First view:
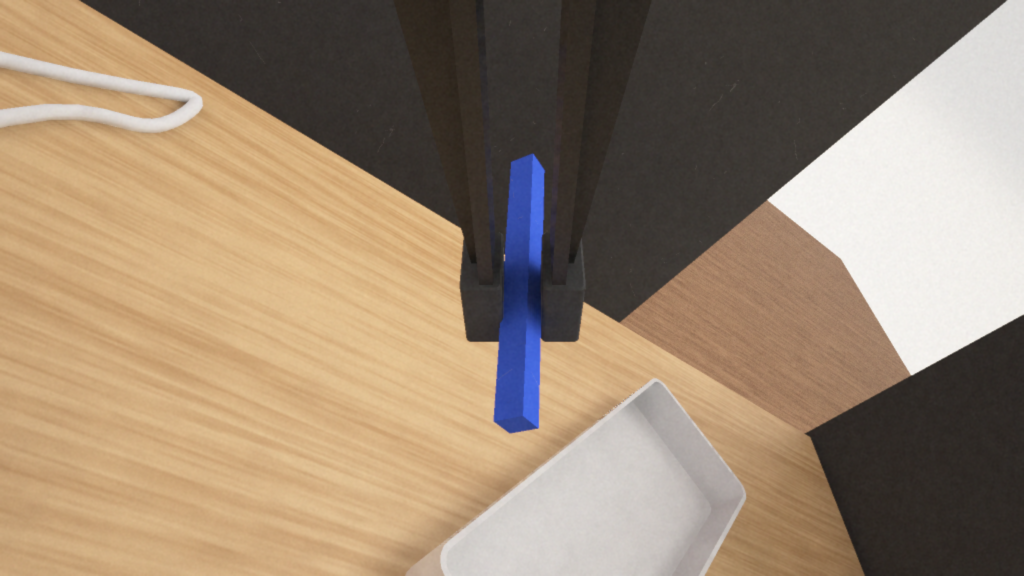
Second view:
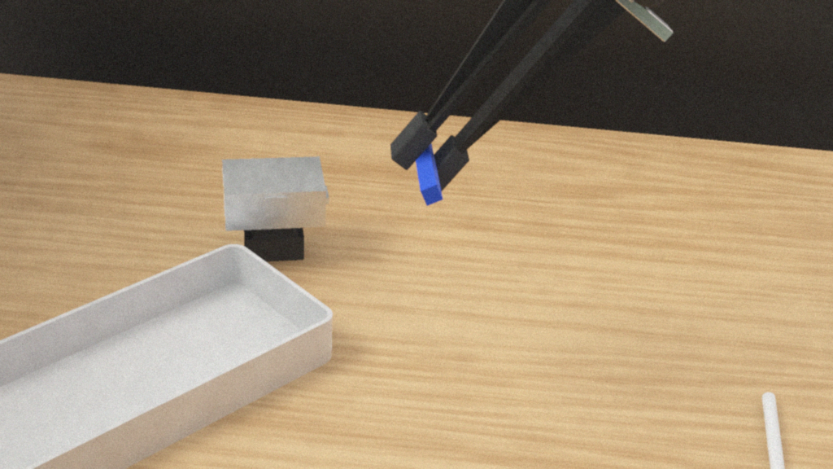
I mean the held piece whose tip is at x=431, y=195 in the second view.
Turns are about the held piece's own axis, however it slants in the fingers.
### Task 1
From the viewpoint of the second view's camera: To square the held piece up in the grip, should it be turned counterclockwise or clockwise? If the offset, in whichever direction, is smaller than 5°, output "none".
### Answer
Counterclockwise

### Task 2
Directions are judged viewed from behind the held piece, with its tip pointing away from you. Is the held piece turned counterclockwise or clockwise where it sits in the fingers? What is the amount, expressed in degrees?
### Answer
28° counterclockwise

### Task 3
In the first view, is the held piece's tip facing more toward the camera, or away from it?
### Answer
Away

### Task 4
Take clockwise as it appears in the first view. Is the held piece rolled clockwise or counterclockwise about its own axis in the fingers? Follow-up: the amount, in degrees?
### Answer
28° counterclockwise

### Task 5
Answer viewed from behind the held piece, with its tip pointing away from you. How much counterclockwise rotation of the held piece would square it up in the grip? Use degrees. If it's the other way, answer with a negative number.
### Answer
-28
